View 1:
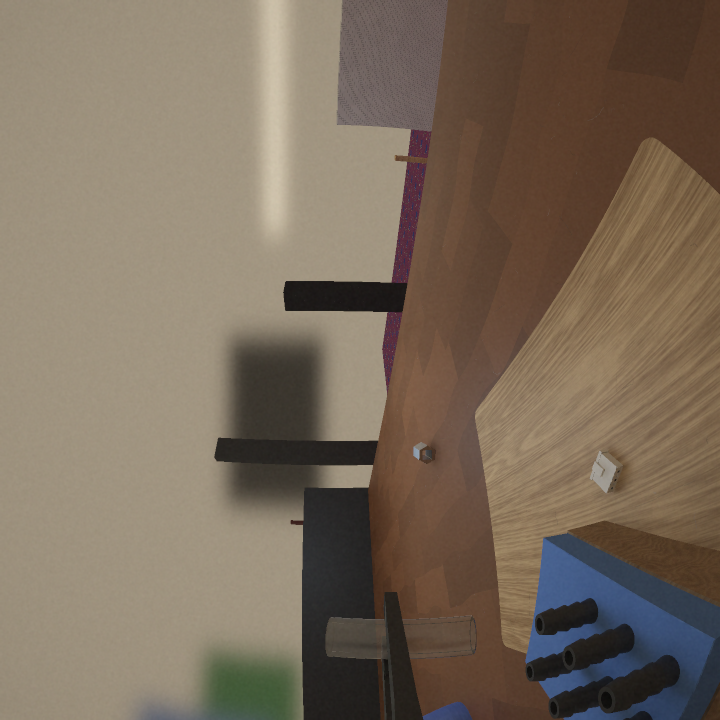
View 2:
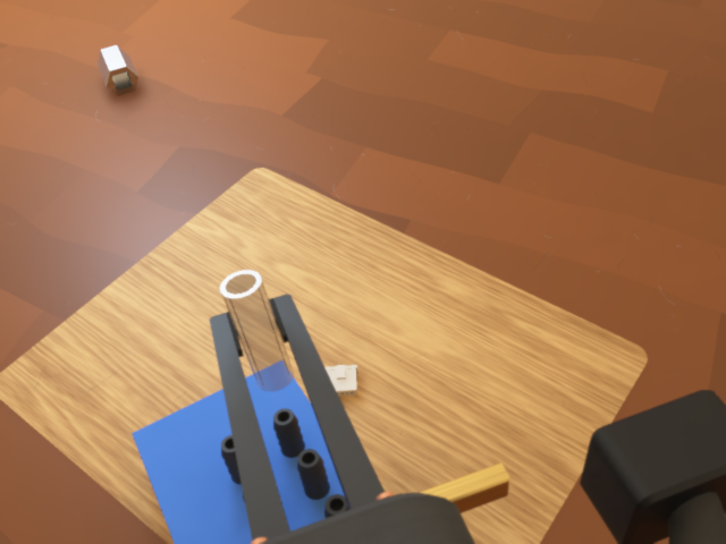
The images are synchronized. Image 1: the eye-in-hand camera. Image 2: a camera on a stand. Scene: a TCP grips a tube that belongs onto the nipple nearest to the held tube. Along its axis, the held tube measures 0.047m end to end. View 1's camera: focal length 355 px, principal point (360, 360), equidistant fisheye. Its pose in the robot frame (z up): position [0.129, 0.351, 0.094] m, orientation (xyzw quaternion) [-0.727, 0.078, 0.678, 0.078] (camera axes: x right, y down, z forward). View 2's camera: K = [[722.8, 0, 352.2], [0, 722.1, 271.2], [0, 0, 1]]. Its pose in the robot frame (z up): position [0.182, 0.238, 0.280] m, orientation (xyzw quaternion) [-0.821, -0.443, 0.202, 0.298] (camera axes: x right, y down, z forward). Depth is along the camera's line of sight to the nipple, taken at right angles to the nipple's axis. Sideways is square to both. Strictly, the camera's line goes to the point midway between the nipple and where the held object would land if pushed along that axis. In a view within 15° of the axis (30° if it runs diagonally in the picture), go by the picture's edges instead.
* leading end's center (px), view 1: (473, 635)
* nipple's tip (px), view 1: (539, 624)
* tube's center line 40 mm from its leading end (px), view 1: (352, 638)
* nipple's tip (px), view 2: (283, 416)
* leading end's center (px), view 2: (275, 377)
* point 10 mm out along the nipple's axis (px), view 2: (278, 401)
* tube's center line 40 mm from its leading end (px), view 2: (246, 300)
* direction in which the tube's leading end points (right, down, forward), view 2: [0.18, 0.77, 0.61]
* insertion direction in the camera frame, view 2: [0.12, 0.73, 0.67]
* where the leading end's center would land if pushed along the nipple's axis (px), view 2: (287, 416)
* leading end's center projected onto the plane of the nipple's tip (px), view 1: (540, 622)

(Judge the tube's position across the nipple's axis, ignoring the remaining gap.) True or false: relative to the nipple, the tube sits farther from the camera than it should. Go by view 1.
False

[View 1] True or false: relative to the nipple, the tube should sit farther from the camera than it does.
True

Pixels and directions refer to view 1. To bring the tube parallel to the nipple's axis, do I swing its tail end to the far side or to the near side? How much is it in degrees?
near side, 5°

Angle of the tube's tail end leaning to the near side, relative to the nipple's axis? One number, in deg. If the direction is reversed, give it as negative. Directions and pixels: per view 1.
-5

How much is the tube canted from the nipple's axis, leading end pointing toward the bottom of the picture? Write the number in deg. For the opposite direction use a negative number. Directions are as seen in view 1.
2

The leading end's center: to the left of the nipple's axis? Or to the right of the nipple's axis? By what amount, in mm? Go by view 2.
right, 1.5 mm
